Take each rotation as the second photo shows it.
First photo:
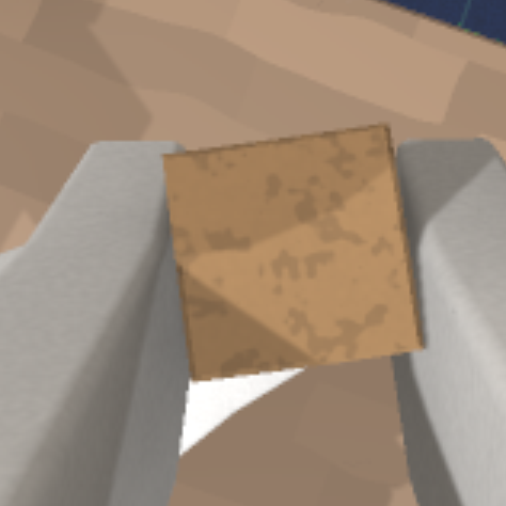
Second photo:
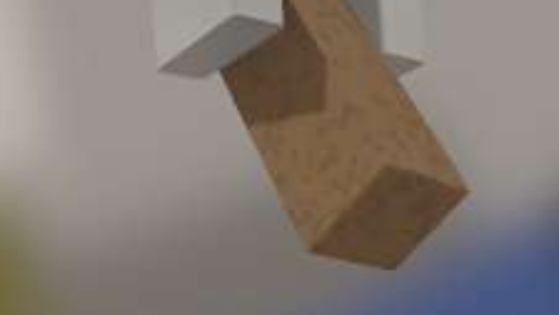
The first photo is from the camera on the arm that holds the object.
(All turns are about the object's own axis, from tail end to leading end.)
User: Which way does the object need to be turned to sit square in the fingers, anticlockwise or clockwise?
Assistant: Anticlockwise
